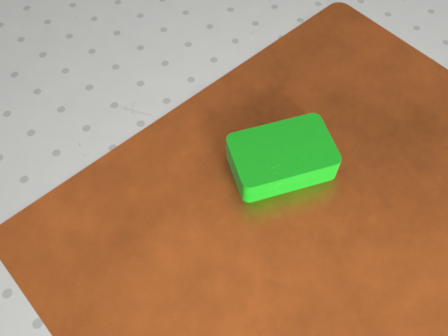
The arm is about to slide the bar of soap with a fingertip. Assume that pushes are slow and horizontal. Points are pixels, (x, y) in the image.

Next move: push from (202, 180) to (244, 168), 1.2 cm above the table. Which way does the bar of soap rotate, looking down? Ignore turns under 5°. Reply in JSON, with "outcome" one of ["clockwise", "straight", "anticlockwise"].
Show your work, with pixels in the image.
In the image, it goes mostly right.
The center of mass is at (281, 156).
The push's line passes through the center of mass.
Pushing right, through the center of mass, slides it with almost no turn.
Answer: {"outcome": "straight"}
